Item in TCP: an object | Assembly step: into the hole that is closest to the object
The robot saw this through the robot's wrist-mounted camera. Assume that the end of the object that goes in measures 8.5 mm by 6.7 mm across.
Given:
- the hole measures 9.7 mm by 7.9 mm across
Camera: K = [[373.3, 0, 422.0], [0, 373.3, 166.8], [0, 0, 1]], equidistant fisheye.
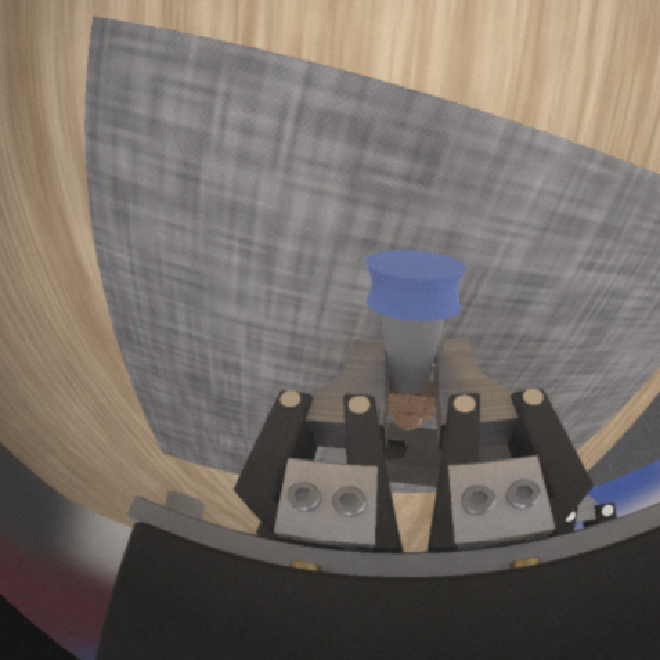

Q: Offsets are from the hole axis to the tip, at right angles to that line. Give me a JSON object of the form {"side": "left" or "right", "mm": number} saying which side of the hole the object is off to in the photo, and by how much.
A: {"side": "right", "mm": 5.5}
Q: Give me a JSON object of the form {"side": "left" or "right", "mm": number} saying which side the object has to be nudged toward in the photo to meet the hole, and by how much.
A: {"side": "left", "mm": 5.5}
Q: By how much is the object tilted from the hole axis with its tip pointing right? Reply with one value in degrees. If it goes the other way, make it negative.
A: -3
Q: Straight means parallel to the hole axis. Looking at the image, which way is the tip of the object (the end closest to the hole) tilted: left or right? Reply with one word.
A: left
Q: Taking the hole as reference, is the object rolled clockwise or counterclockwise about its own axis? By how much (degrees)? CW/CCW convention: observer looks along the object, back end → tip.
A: 3° counterclockwise
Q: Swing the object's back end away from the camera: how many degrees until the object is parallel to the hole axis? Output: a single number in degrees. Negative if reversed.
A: -9
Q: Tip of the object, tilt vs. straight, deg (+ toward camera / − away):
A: 9°
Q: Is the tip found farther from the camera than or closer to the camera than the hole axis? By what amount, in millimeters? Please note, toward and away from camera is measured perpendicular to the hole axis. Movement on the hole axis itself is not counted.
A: 1.0 mm closer
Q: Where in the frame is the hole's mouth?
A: (393,446)
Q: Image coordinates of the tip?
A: (407,419)
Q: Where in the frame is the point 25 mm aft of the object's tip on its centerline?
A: (410,367)
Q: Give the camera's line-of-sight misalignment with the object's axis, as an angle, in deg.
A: 34
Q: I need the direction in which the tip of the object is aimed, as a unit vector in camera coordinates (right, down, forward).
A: [-0.05, 0.95, 0.29]
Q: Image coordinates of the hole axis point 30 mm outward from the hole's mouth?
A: (388,413)
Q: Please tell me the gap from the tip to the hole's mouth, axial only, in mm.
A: 26.3
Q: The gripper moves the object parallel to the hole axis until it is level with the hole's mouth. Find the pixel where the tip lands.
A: (408,448)
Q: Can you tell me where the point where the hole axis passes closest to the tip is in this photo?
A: (389,418)
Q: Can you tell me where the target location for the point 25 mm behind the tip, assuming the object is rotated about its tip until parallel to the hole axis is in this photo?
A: (406,379)
